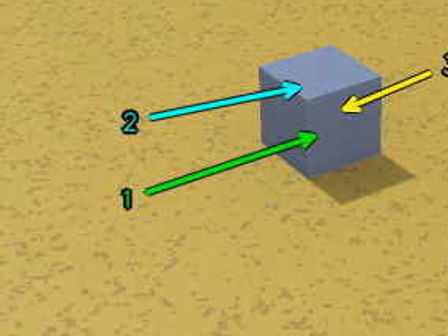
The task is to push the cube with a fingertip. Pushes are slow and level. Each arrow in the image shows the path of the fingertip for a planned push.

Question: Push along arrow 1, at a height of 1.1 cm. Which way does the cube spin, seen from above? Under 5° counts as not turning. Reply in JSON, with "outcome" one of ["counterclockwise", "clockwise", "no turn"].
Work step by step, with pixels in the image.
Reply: The push goes from (147, 192) to (314, 136).
In the image, it goes mostly right.
The center of mass is at (320, 110).
The push's line passes below the center of mass.
Pushing right, below the center of mass, turns it counterclockwise.
Answer: {"outcome": "counterclockwise"}
